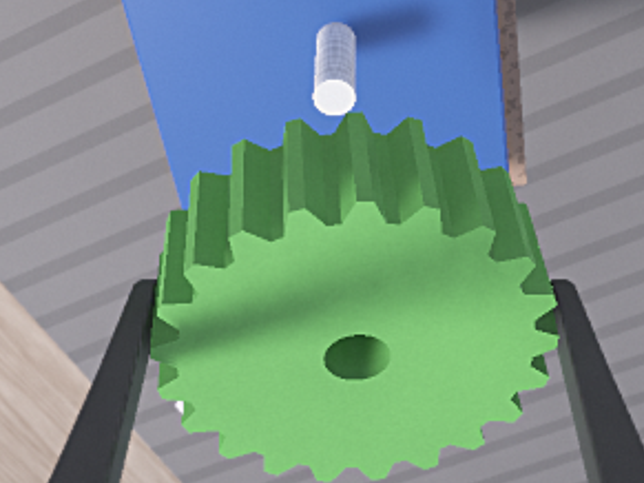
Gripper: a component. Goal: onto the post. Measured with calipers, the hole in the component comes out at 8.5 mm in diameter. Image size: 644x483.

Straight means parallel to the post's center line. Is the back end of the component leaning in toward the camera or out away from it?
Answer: away

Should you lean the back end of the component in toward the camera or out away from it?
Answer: toward

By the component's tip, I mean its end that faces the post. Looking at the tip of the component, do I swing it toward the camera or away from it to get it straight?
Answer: Away

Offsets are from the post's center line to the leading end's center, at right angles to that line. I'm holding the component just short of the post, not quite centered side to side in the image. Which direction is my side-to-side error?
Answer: Rightward.

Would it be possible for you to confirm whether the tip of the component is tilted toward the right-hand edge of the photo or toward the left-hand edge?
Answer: It is tilted toward the left-hand edge.

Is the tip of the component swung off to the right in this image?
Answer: No.

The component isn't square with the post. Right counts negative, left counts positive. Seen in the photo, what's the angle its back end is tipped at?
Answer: -4.0°
